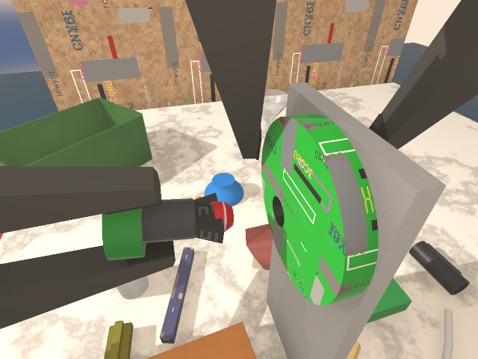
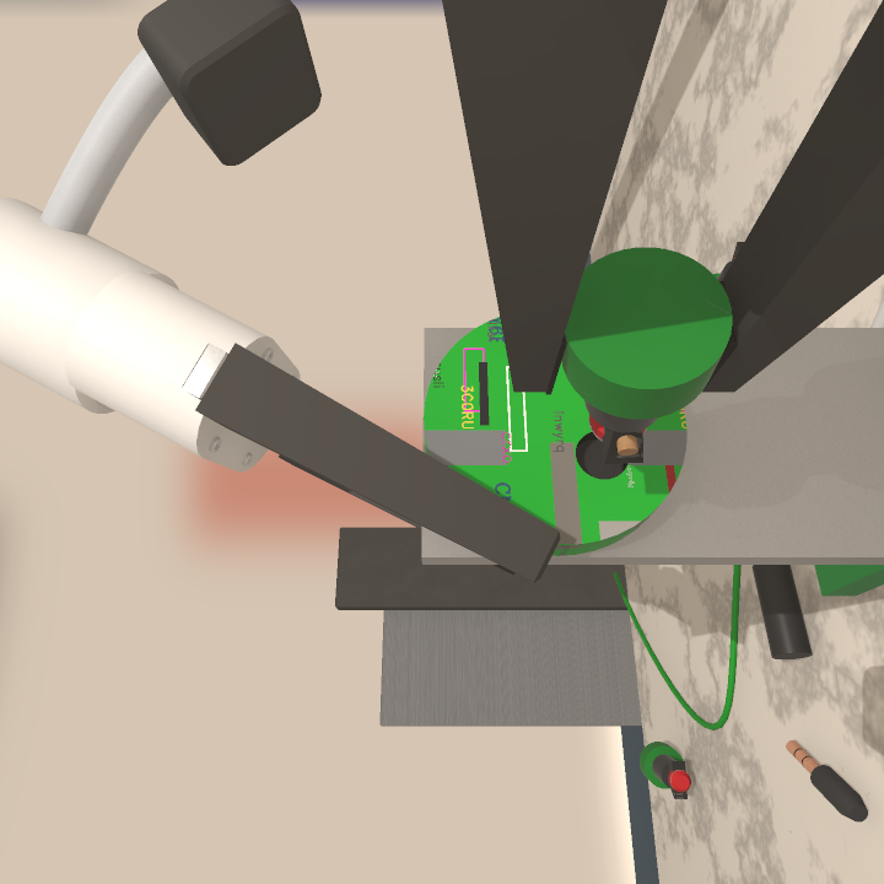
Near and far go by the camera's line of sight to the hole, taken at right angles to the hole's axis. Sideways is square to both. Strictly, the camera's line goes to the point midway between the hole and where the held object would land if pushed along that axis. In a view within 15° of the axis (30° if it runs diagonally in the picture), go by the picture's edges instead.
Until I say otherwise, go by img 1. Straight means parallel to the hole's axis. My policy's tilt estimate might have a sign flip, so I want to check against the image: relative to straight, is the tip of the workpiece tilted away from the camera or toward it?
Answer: The tip is tilted away from the camera.
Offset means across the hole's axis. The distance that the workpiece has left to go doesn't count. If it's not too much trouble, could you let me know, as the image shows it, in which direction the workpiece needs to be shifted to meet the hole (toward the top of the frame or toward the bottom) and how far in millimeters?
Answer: Toward the bottom of the frame, 2.3 mm
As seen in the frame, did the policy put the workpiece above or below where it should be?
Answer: Above
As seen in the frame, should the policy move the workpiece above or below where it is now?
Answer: Below
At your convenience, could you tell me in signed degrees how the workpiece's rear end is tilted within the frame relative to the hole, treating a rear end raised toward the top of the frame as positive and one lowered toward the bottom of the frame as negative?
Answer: +7°
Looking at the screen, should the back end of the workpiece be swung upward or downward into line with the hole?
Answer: downward
